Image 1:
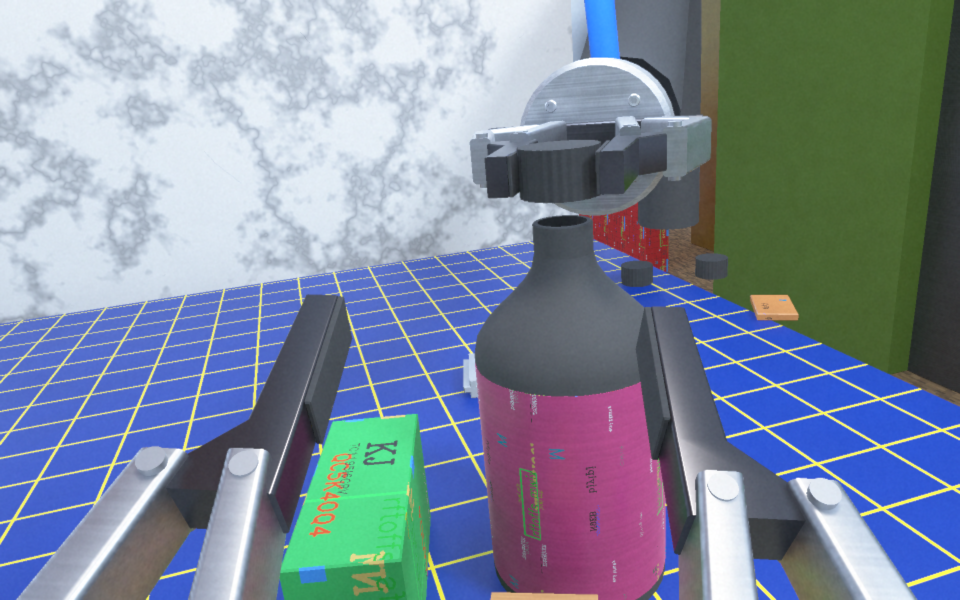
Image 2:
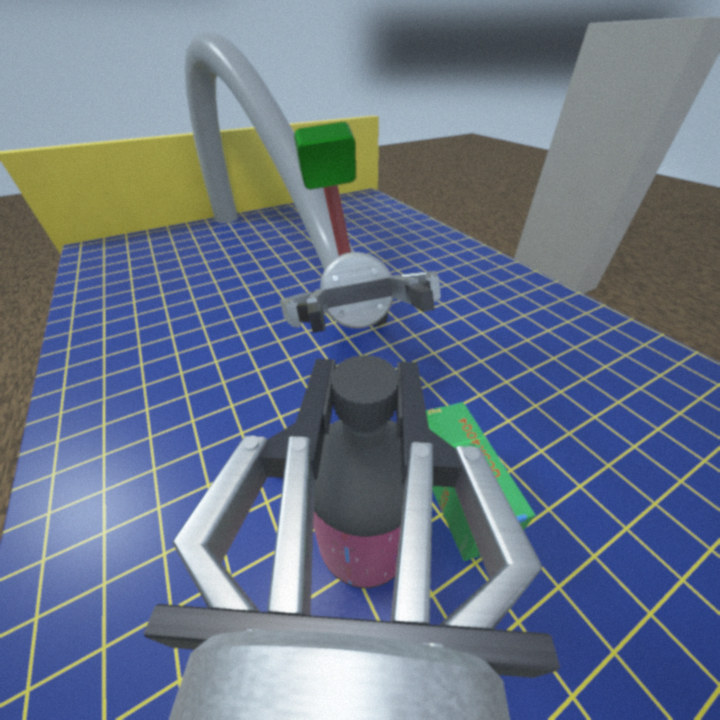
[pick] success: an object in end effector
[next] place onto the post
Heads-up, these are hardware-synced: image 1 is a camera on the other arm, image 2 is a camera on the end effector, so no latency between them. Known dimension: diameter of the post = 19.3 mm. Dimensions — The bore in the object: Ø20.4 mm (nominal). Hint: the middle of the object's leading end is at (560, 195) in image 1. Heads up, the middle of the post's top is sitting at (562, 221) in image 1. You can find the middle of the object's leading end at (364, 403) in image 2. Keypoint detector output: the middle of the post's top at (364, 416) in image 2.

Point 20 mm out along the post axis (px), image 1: (559, 157)
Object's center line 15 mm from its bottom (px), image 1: (558, 146)
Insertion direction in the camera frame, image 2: [0.01, 0.74, 0.68]
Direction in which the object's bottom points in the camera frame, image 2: [0.01, 0.74, 0.68]
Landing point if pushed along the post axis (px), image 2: (364, 416)
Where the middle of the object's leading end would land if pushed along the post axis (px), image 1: (561, 221)
